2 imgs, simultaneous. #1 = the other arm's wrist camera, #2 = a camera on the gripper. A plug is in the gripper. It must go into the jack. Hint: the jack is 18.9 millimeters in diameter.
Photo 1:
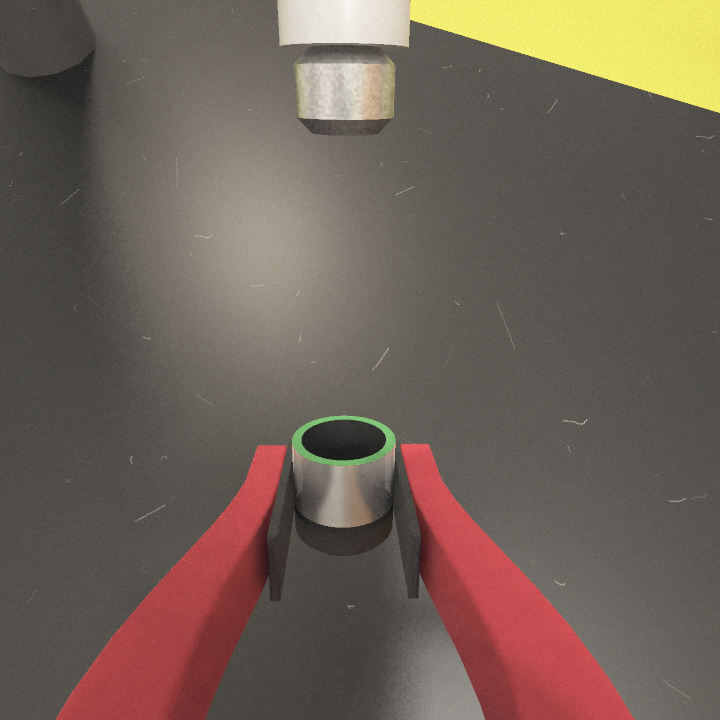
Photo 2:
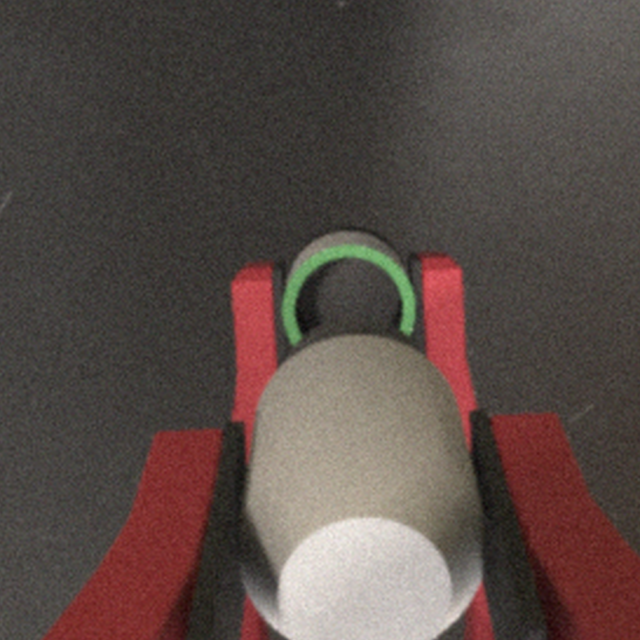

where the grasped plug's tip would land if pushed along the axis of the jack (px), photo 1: (345, 427)
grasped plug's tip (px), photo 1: (345, 132)
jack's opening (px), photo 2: (349, 310)
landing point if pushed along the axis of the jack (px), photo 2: (349, 279)
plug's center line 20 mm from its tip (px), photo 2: (359, 457)
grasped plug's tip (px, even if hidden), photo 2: (355, 379)
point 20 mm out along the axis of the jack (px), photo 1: (343, 353)
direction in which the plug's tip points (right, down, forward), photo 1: [-0.01, 0.88, 0.47]

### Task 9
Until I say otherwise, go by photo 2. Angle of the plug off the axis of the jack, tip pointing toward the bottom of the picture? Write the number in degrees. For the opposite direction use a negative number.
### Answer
-8

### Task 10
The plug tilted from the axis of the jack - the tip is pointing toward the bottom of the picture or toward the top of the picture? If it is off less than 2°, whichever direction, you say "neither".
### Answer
up
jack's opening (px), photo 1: (343, 438)
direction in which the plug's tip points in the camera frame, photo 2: [-0.05, -0.28, 0.96]
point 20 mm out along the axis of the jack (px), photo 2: (350, 338)
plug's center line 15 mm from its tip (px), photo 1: (344, 40)

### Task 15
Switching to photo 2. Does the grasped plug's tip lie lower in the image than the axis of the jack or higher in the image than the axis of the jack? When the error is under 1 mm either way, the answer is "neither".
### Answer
higher

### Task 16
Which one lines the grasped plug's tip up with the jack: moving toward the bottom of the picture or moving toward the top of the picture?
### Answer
down

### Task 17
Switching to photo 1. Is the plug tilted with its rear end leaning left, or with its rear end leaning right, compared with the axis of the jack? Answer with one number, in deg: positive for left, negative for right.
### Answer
0

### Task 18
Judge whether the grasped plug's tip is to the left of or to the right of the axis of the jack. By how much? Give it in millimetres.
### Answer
0.4 mm right

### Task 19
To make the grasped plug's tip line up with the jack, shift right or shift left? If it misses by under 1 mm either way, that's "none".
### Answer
none
